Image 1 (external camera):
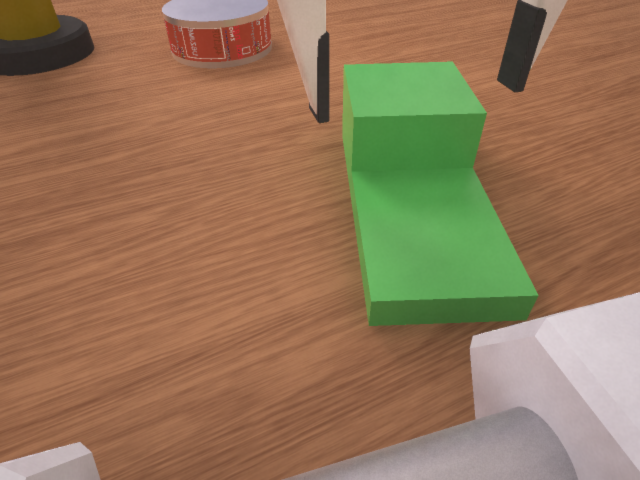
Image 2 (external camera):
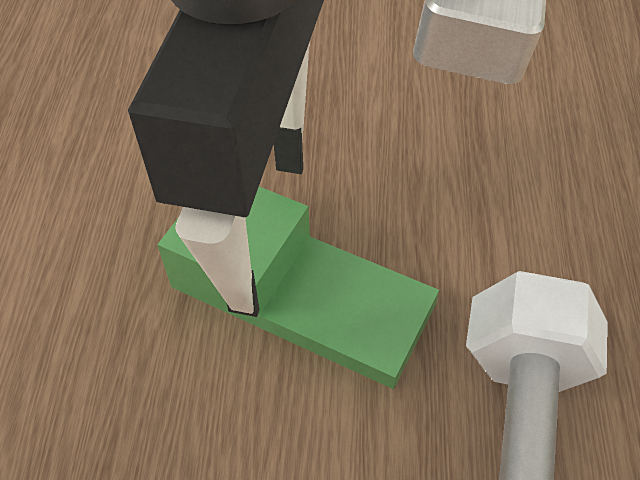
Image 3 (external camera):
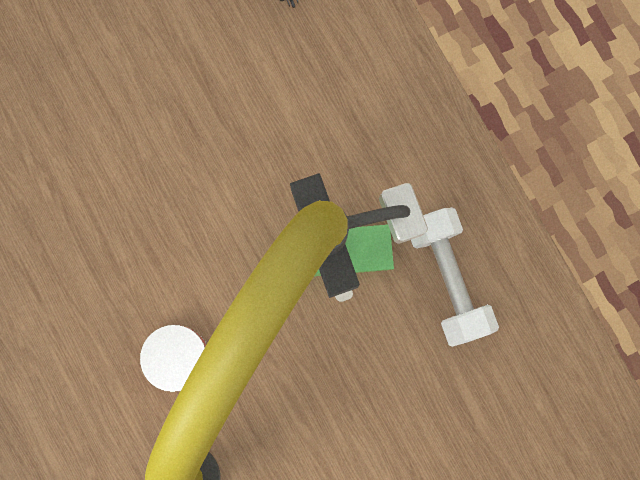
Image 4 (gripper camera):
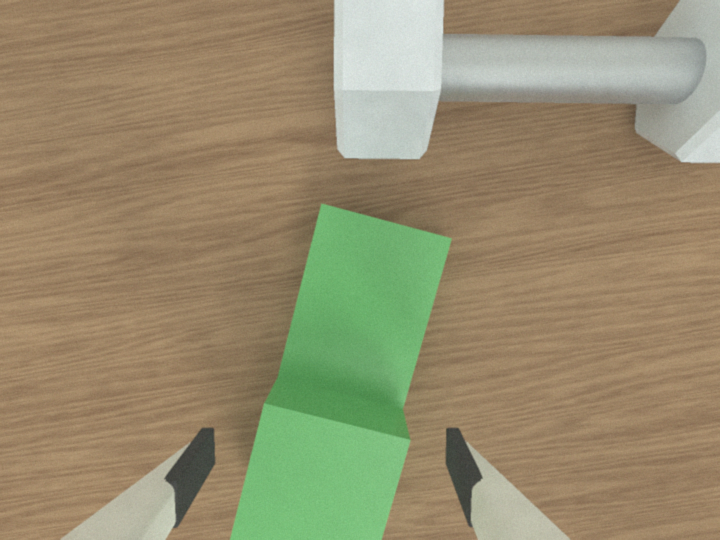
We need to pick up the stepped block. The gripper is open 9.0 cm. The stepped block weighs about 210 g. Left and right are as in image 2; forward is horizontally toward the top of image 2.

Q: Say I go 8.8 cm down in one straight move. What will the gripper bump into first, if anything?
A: The table
